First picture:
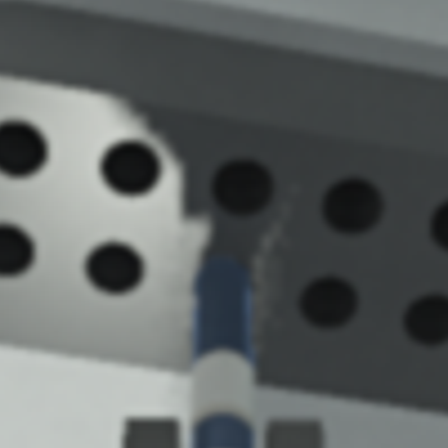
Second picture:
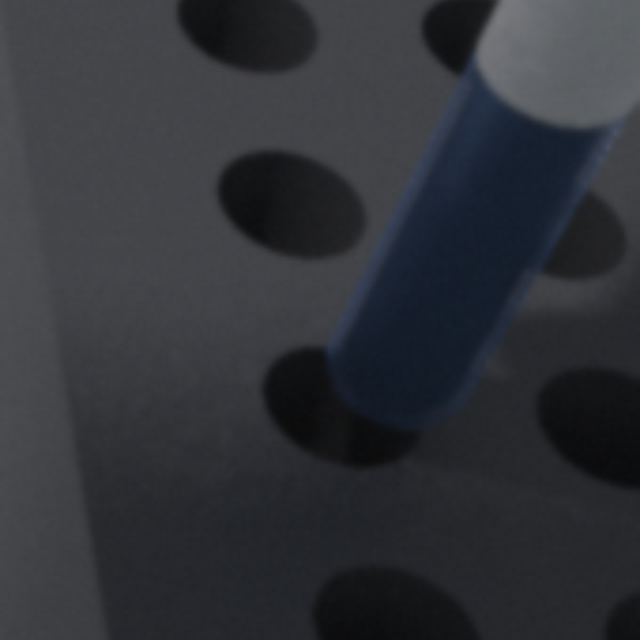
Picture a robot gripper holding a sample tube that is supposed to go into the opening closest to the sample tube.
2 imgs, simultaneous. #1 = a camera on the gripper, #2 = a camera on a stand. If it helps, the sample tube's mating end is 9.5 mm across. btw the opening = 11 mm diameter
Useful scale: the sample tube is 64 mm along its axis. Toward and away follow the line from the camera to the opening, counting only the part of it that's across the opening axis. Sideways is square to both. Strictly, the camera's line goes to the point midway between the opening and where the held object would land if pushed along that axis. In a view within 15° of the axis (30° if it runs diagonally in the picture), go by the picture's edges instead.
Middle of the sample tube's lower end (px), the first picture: [222, 278]
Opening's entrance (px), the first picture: [222, 286]
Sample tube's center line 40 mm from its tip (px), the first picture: [222, 411]
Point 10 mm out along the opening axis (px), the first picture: [222, 313]
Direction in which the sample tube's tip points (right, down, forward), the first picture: [-0.03, -0.49, 0.87]
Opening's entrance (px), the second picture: [341, 405]
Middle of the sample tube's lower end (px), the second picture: [392, 380]
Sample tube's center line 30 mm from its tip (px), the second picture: [549, 85]
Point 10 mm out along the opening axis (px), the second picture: [391, 315]
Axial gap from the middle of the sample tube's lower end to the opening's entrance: 2.5 mm
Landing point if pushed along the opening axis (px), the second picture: [380, 402]
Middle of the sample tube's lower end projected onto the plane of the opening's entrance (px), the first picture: [222, 271]

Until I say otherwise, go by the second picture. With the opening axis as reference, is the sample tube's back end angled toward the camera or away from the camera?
Toward

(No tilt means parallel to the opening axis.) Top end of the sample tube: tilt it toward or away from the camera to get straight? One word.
away

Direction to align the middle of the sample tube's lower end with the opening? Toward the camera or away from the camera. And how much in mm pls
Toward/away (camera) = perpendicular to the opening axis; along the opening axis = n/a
Toward, 2.0 mm

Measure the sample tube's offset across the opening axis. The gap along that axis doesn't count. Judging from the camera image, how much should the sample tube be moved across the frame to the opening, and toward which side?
2.1 mm toward the left

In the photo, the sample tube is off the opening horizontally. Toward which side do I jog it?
The left side
